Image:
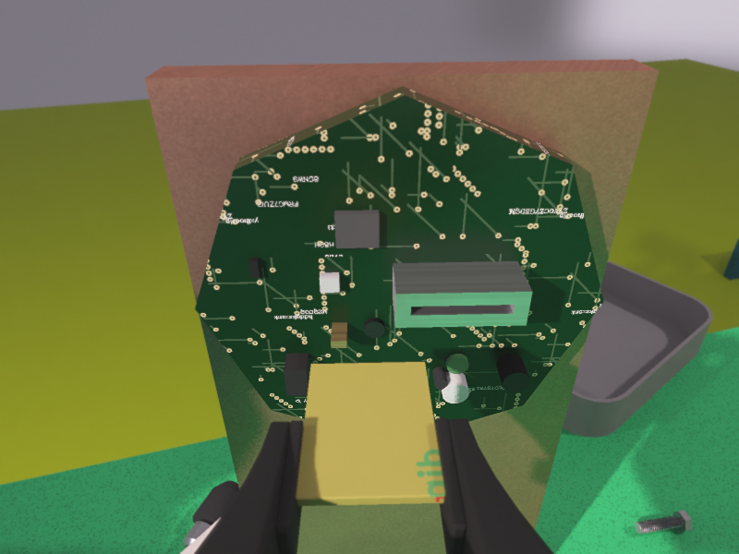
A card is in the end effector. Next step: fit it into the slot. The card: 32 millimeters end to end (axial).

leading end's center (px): (368, 366)
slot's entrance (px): (462, 310)
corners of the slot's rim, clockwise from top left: (411, 306), (514, 304), (513, 313), (410, 315)
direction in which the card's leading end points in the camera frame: [-0.02, -0.54, 0.84]
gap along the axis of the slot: 16.9 mm
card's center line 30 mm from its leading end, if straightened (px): (370, 490)
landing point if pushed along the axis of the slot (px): (367, 317)

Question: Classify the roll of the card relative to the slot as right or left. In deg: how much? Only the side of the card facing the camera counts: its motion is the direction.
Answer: 0°

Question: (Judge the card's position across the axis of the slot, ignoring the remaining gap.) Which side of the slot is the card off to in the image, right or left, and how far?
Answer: Left, 22.7 mm

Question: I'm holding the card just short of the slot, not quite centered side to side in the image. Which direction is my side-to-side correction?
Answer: Rightward.

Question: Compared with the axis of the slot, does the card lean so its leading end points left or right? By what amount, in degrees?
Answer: 0°
